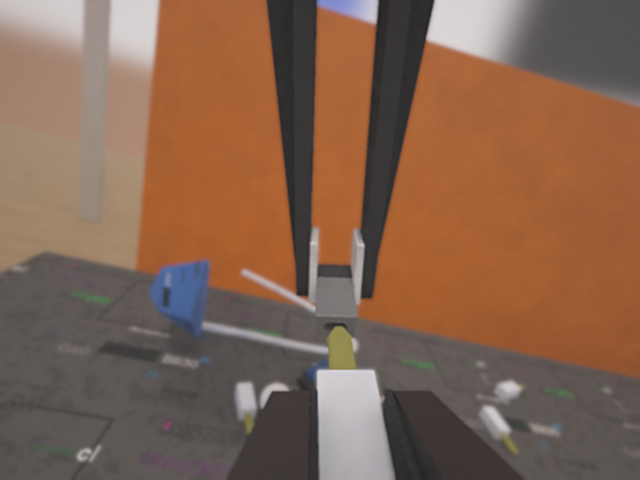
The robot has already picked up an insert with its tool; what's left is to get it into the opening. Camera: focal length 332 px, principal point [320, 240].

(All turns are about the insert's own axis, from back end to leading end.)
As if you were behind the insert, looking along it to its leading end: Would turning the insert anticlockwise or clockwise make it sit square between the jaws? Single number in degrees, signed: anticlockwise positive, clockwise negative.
0
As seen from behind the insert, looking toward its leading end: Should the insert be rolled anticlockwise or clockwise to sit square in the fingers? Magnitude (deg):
0°
